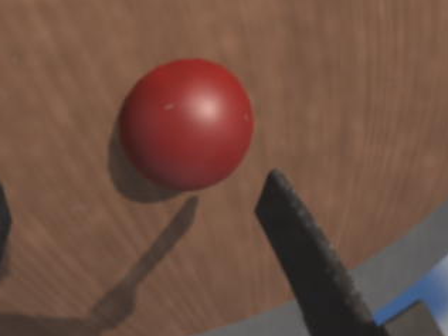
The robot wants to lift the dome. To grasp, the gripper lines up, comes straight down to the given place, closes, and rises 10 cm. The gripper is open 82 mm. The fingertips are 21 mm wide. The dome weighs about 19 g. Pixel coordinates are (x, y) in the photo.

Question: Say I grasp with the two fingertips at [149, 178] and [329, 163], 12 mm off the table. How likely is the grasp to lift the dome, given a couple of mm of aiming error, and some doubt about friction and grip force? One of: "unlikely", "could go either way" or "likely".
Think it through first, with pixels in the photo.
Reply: Way in: a finger hits the dome at [150, 171].
Answer: unlikely
